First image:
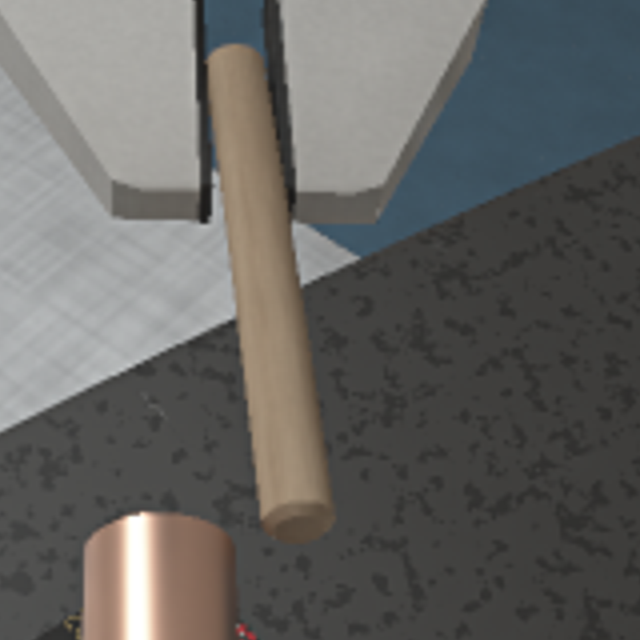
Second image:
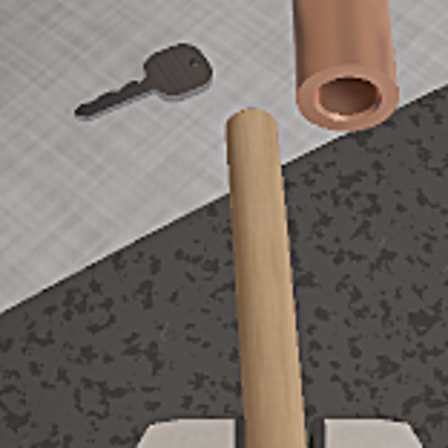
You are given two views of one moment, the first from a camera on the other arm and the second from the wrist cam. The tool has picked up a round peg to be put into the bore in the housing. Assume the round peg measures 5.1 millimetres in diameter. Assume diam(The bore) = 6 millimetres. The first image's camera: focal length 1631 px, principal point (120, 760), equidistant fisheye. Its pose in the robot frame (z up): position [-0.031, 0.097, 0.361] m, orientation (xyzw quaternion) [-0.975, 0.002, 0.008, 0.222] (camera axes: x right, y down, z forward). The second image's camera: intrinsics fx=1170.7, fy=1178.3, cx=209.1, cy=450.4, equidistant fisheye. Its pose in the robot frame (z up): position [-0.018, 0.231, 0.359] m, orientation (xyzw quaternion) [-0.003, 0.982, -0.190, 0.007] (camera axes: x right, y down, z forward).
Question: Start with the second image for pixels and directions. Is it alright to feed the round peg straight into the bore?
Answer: Not yet. Swing the round peg's tail end 3° to the left, pivoting on its tip. Move the round peg 10 mm to the right. Then push it straight in.
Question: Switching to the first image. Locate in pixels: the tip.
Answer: (299, 530)
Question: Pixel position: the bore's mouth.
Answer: (159, 554)
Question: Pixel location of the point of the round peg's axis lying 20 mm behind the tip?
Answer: (269, 307)
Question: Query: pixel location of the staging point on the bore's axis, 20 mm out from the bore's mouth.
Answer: (156, 326)
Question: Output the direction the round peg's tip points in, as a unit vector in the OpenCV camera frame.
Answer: [0.05, 0.91, -0.41]
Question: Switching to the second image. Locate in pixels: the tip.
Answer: (250, 120)
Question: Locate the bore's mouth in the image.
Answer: (347, 99)
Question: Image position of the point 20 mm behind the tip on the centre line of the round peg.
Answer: (264, 294)
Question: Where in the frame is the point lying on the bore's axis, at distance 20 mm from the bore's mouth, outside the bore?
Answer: (359, 269)
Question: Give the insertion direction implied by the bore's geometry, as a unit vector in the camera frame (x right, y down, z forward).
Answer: [0.01, -0.92, 0.39]
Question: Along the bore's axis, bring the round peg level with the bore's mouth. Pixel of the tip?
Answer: (250, 102)
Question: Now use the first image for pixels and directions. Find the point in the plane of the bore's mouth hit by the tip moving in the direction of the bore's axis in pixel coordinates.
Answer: (301, 559)
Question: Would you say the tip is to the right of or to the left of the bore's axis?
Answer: Right
